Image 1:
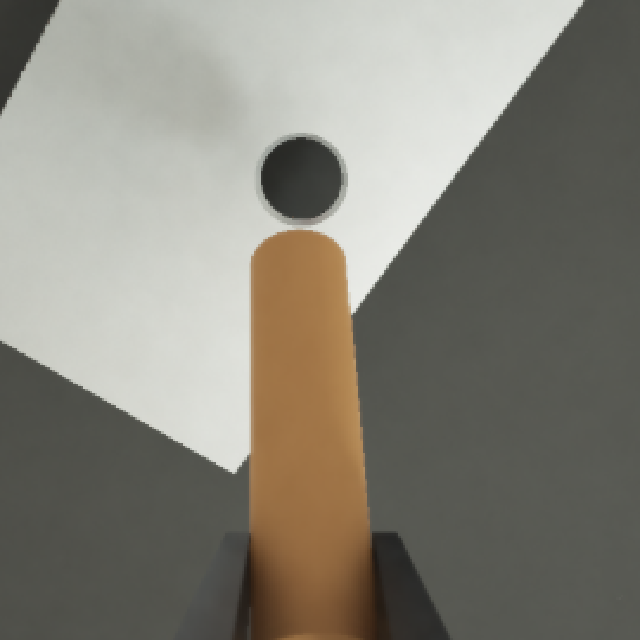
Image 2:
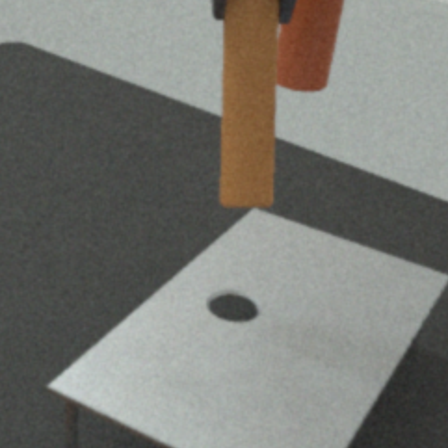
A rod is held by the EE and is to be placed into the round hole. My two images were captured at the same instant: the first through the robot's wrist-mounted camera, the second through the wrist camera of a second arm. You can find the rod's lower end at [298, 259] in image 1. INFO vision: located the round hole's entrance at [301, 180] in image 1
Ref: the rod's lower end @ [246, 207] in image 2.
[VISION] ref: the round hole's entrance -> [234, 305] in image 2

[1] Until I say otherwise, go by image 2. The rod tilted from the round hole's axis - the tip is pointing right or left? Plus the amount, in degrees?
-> right, 7°

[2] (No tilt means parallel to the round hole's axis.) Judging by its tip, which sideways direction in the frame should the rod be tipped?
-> Left

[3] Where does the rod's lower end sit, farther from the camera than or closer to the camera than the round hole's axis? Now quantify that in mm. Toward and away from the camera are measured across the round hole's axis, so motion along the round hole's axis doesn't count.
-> farther, 6.9 mm

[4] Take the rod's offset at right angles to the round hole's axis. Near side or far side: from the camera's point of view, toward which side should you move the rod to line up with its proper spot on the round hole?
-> Near side

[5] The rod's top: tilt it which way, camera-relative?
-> Toward the camera.
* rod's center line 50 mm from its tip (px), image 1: [307, 475]
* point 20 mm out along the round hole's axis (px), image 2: [241, 261]
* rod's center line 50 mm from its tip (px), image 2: [249, 59]
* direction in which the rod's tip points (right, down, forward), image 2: [-0.01, 0.97, 0.23]
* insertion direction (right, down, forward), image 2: [-0.08, 0.76, 0.64]
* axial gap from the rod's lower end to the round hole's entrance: 38.5 mm
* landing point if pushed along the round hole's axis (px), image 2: [233, 295]
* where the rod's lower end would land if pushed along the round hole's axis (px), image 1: [300, 210]

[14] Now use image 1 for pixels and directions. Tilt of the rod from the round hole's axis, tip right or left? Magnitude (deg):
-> left, 2°

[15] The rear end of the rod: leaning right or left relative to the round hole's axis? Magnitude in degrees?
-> right, 2°
